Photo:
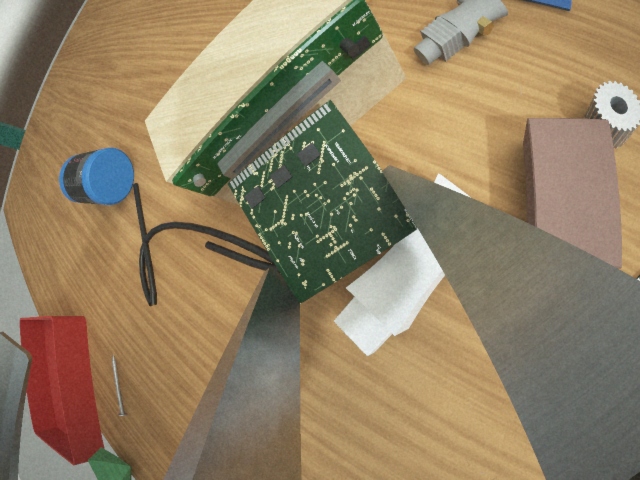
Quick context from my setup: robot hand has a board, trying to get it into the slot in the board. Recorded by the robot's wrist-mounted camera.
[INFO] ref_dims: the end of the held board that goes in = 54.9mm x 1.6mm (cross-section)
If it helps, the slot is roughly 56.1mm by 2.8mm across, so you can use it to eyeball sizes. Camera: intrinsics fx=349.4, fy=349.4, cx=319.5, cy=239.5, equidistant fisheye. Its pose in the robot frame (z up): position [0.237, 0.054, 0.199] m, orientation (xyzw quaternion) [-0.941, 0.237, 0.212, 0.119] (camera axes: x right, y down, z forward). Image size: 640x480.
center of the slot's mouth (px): [280, 127]
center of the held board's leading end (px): [276, 142]
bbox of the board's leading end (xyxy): [228, 100, 329, 182]
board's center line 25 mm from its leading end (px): [309, 193]
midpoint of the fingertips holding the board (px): [337, 235]
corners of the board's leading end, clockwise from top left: [228, 182], [328, 100], [329, 101], [230, 182]
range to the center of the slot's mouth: 14.6 cm
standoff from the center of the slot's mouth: 6.2 mm
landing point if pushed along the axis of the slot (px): [269, 133]
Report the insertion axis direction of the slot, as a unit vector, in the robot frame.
[-0.15, 0.99, 0.00]
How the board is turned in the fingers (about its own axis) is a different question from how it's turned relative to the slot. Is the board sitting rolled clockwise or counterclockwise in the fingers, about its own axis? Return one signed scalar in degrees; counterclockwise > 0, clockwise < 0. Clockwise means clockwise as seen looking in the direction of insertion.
1
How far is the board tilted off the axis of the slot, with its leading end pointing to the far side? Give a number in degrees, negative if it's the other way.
-15
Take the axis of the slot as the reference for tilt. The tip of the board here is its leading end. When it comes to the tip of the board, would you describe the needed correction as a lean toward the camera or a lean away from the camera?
Away
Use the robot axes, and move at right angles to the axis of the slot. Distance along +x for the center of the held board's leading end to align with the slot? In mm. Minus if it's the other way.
4.7
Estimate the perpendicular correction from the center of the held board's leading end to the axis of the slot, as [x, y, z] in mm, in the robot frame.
[4.7, 0.7, -1.8]
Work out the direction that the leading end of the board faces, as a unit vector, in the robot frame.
[-0.05, 0.97, 0.24]
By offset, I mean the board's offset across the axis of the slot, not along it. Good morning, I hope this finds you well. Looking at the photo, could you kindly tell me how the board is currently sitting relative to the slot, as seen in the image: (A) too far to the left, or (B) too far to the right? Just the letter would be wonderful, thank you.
A
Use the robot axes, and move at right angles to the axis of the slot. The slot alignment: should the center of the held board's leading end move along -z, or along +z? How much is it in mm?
1.8 mm -z
